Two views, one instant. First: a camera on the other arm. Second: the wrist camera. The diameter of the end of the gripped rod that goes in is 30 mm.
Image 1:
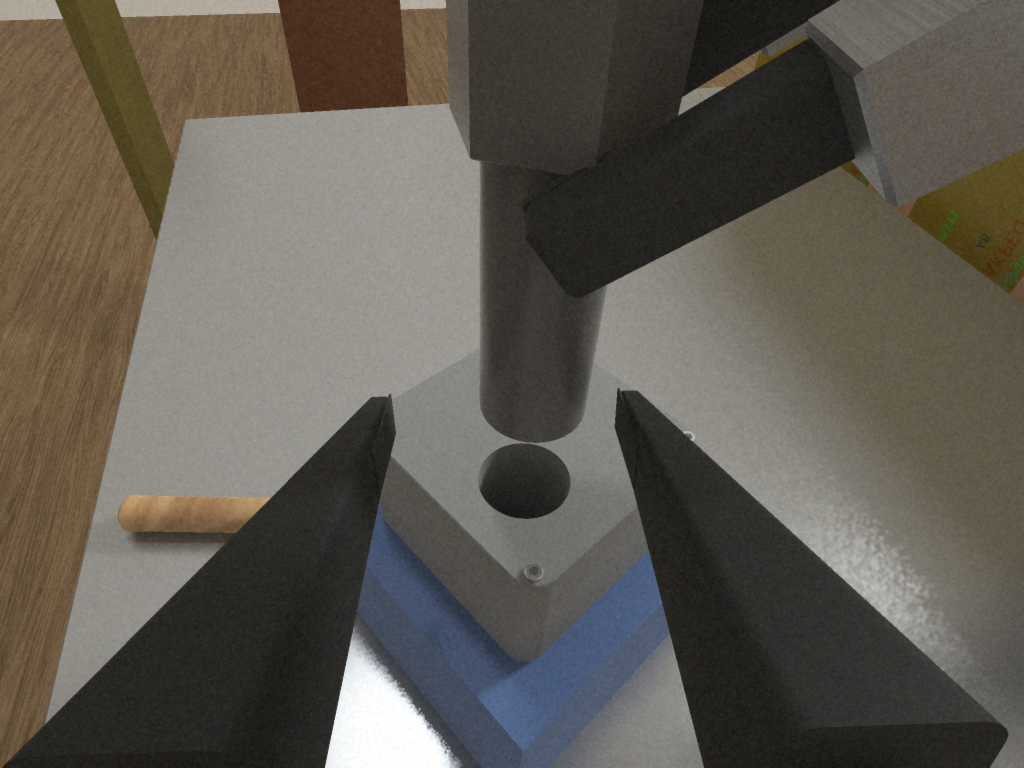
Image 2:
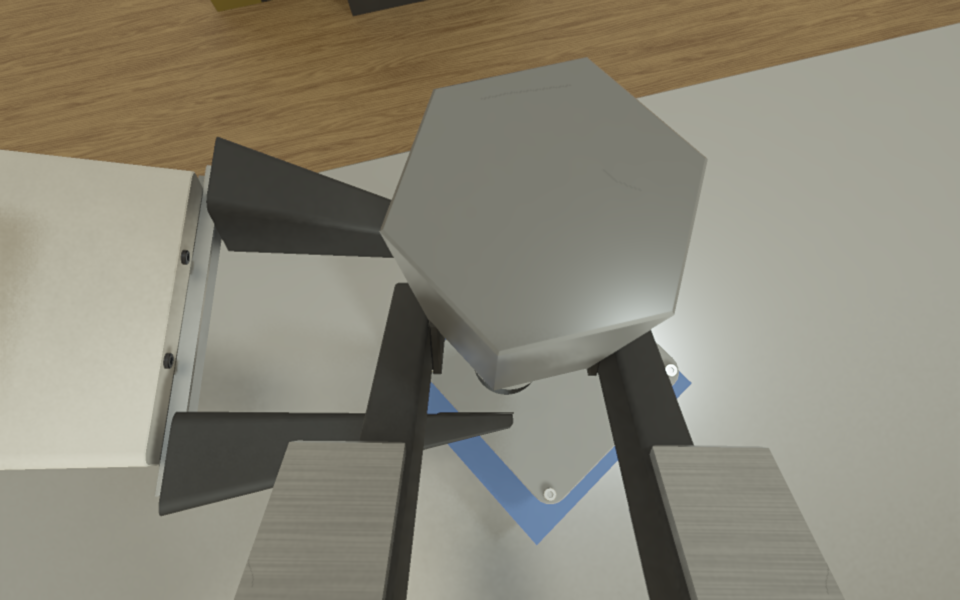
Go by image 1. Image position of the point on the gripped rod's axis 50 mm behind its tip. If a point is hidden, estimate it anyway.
(546, 251)

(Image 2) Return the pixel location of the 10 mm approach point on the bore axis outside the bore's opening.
(506, 358)

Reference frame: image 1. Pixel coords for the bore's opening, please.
(524, 479)

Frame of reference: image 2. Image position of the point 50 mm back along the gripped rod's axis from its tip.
(514, 324)

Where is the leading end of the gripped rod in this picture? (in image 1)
(532, 401)

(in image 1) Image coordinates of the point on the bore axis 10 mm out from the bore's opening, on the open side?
(525, 460)

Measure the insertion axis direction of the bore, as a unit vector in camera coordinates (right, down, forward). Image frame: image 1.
[-0.04, 0.70, 0.71]

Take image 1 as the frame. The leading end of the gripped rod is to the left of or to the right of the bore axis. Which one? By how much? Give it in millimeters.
right, 0.6 mm

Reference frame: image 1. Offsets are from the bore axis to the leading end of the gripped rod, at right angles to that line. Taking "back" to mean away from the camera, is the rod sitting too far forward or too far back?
too far forward

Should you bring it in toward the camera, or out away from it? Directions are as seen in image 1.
Out away from it

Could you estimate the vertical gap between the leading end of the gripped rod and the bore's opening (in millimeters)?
37.8 mm

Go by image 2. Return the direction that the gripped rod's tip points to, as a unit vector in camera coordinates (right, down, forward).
[0.02, 0.25, 0.97]

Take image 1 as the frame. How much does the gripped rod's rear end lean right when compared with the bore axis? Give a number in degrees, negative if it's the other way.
0

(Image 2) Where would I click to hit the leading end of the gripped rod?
(508, 350)

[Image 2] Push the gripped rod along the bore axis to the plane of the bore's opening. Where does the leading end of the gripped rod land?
(504, 362)

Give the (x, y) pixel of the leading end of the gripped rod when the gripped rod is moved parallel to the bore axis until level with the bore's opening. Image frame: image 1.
(525, 481)

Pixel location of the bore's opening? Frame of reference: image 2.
(505, 361)
